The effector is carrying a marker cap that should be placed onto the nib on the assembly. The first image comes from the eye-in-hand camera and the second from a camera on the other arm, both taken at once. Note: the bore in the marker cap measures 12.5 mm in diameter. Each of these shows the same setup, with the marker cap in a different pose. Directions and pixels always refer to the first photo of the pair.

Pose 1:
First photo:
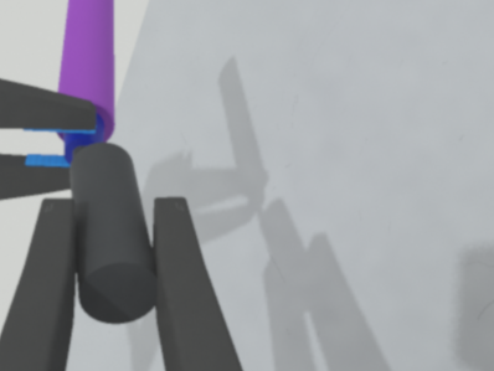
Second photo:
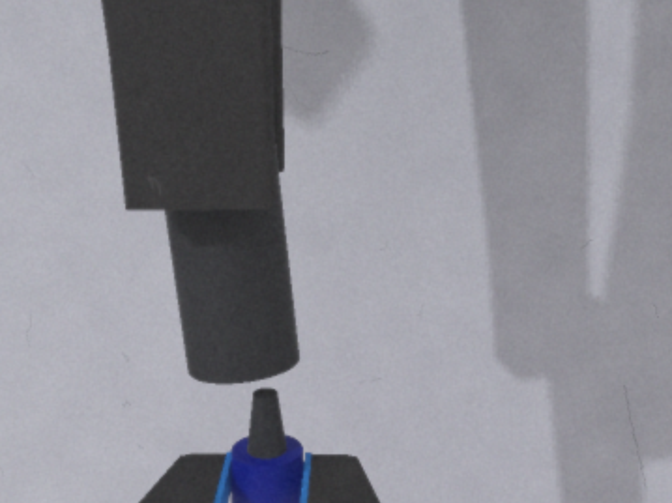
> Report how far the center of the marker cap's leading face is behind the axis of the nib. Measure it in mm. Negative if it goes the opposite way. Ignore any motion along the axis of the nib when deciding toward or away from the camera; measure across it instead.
-3.6
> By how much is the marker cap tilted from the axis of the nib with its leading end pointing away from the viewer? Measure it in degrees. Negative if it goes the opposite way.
5.7
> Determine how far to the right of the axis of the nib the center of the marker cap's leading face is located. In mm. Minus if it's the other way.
5.1
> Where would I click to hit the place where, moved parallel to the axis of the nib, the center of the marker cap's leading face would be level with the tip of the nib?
(101, 164)
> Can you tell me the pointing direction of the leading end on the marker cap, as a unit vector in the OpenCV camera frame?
[-0.11, -0.51, 0.85]

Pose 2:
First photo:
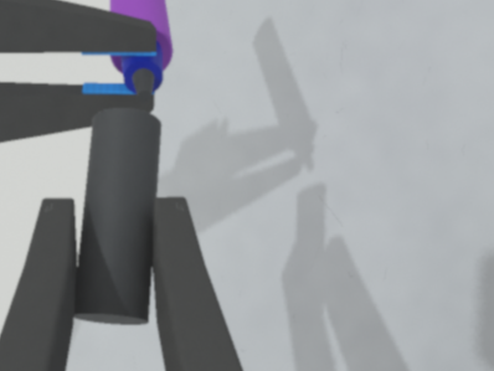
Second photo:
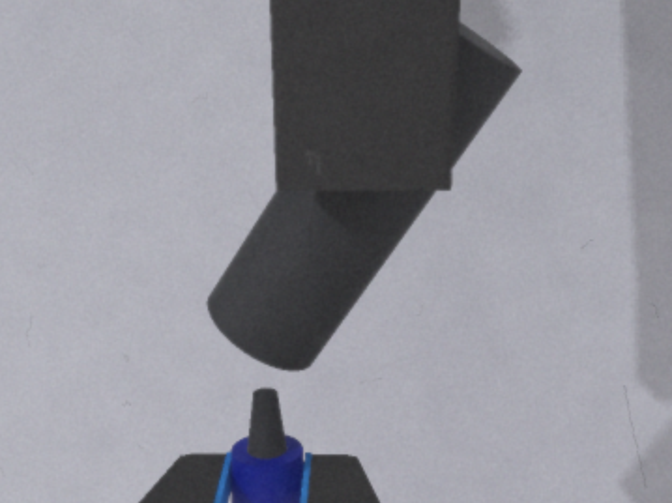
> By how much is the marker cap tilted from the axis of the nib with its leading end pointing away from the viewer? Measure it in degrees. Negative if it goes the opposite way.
-32.6
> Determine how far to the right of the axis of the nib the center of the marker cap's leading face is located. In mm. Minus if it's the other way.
-4.6
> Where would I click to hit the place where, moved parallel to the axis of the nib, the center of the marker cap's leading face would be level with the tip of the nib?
(126, 96)
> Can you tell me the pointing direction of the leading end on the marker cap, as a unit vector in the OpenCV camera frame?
[0.08, -0.93, 0.36]
